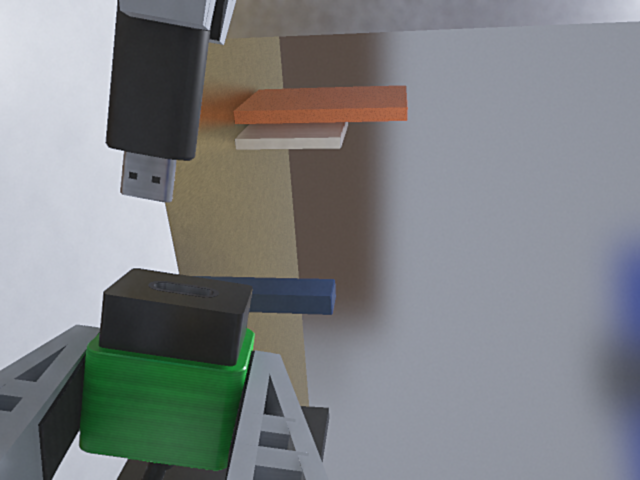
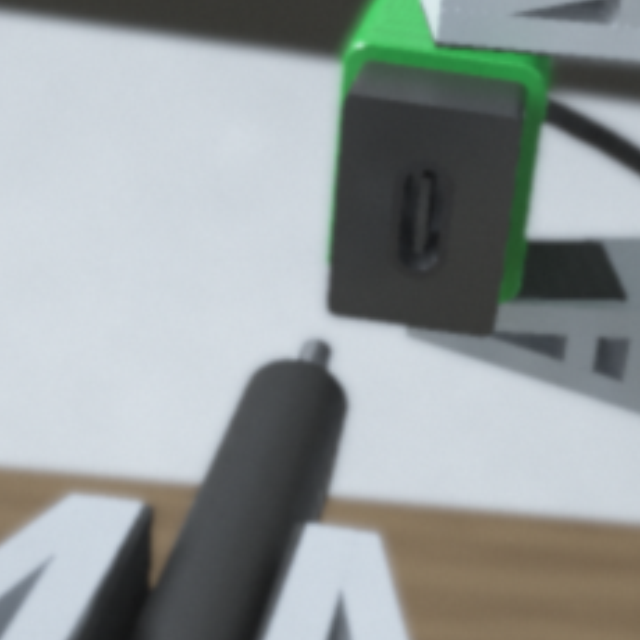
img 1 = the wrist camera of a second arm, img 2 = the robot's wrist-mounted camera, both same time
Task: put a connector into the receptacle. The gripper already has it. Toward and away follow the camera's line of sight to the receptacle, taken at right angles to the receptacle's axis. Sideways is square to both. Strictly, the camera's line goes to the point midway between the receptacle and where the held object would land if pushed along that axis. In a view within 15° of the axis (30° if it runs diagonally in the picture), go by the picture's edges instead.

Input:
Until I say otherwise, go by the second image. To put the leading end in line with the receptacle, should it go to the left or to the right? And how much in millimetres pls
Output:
Right, 3.9 mm

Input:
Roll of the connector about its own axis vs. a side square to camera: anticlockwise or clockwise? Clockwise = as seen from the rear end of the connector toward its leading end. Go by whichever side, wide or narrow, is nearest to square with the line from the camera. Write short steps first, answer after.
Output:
Across its leading end, its midline runs from (293, 379) to (326, 387)
Square to the camera, that would run from (293, 377) to (325, 389)
So it's rolled about 7° anticlockwise
Answer: Anticlockwise

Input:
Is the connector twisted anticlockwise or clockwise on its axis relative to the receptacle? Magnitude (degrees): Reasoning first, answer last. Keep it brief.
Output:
Across its leading end, its midline runs from (293, 379) to (326, 387)
Matched to the receptacle, that would run from (293, 381) to (326, 385)
So it's rolled about 7° clockwise
Answer: Clockwise, 7°

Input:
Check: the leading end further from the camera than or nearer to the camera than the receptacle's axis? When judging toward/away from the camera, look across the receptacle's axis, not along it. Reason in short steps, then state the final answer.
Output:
The second image: leading end at (309, 383), receptacle at (420, 220)
The first image: leading end at (145, 198), receptacle at (184, 289)
Let g be the gap along the axis, d the offset away from the second image's camera, and s the offset to the right in the second image
s ≈ -3.9 mm
In the second image it looks 13.9 mm out along the axis: 0.45 g + 0.89 d + 0.03 s = 13.9
In the first image it looks 13.6 mm out along the axis: 0.95 g + 0.12 d - 0.3 s = 13.6
Solving: g = 11.9 mm, d = 9.8 mm
Answer: Further

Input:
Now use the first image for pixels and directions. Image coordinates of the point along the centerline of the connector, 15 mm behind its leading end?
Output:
(155, 100)

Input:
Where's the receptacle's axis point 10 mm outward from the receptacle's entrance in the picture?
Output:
(191, 225)

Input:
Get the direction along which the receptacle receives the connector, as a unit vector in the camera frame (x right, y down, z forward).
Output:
[-0.17, 0.97, 0.20]

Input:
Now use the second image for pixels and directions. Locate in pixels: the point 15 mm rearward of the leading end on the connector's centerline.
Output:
(262, 506)

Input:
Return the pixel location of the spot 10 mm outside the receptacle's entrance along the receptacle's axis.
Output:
(402, 279)

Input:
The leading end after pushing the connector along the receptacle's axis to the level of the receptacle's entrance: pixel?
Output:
(339, 305)

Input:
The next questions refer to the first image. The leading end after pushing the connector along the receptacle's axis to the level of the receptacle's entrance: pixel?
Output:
(138, 270)
